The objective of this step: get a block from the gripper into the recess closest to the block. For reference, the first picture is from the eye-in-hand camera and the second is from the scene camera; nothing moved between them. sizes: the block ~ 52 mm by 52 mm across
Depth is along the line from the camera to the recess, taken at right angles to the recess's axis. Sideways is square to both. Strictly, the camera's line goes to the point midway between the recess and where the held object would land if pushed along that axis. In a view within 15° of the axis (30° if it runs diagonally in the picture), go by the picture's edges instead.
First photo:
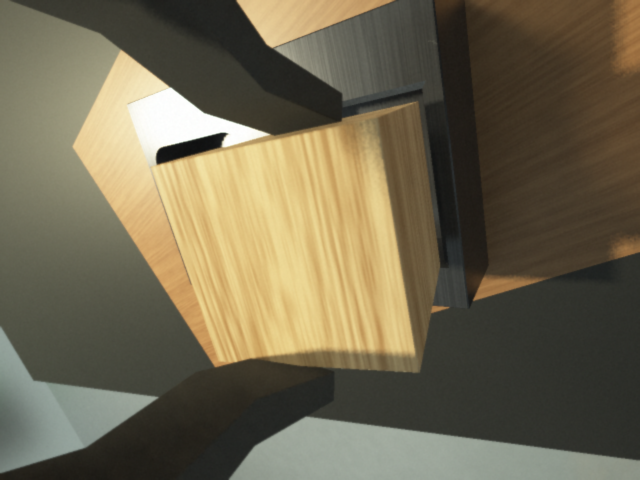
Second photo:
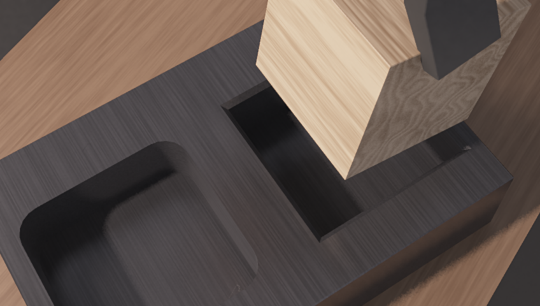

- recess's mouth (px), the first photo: [354, 189]
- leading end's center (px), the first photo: [350, 199]
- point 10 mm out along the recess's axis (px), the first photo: [341, 196]
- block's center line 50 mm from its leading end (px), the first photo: [288, 258]
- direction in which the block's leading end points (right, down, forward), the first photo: [0.35, -0.36, 0.86]
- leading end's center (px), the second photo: [361, 91]
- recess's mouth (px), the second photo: [343, 126]
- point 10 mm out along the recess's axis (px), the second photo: [344, 112]
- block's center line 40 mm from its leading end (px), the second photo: [392, 8]
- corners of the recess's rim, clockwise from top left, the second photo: [227, 106], [362, 31], [463, 147], [321, 235]
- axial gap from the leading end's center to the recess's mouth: 16 mm
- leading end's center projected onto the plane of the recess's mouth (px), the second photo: [358, 116]
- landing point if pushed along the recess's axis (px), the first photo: [370, 186]

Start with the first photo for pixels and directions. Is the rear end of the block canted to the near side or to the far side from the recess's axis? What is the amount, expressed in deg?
near side, 11 degrees

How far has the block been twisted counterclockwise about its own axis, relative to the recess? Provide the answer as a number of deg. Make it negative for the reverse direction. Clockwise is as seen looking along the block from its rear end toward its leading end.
0

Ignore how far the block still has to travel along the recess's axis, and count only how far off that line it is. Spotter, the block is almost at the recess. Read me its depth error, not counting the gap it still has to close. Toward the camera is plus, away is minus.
+7 mm

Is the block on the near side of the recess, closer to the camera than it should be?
Yes

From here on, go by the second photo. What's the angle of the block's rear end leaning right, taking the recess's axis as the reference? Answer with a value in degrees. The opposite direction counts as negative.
+8

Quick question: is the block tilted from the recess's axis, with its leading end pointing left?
yes
